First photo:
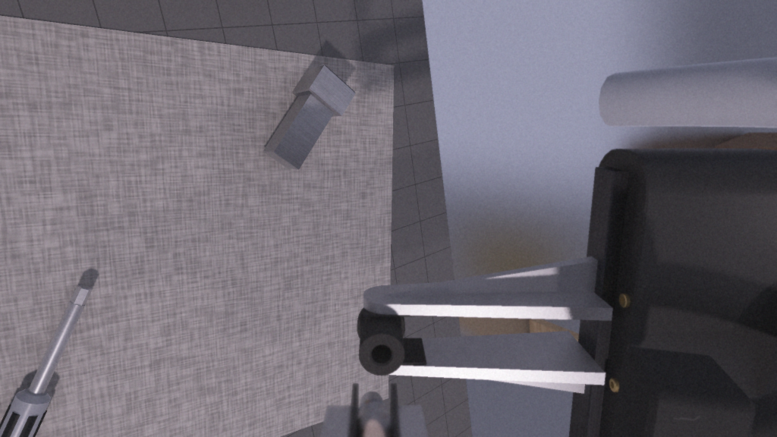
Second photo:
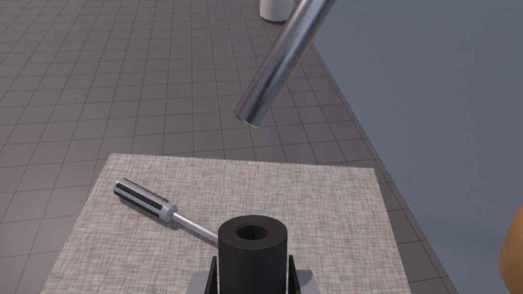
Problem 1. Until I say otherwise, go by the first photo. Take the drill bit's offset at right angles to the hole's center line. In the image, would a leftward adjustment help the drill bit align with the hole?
No
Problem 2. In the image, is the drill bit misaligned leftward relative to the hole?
Yes
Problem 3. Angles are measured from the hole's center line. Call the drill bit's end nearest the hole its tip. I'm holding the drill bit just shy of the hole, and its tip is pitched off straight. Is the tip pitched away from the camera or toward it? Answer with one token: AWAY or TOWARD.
AWAY
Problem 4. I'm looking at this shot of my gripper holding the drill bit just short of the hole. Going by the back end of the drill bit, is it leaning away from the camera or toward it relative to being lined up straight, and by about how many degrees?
Toward the camera, 31°
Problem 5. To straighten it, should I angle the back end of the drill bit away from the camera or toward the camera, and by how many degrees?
Away from the camera, 31 degrees
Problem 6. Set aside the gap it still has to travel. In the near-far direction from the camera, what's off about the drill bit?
It's too far from the camera.
